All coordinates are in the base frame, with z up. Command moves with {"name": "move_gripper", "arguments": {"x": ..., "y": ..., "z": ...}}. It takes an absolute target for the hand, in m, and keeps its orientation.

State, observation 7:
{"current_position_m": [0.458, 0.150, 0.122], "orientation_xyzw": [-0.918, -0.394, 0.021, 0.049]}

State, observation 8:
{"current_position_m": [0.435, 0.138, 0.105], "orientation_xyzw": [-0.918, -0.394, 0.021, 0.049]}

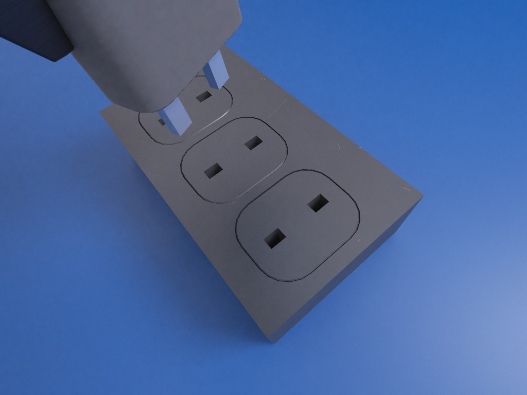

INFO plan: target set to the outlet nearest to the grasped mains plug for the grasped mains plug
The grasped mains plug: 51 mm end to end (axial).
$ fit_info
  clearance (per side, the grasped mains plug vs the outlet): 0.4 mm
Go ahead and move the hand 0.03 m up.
{"name": "move_gripper", "arguments": {"x": 0.435, "y": 0.138, "z": 0.135}}
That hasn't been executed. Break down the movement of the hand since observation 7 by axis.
[-0.023, -0.012, -0.017]
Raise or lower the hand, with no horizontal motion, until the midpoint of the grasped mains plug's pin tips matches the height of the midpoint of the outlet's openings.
{"name": "move_gripper", "arguments": {"x": 0.435, "y": 0.138, "z": 0.072}}
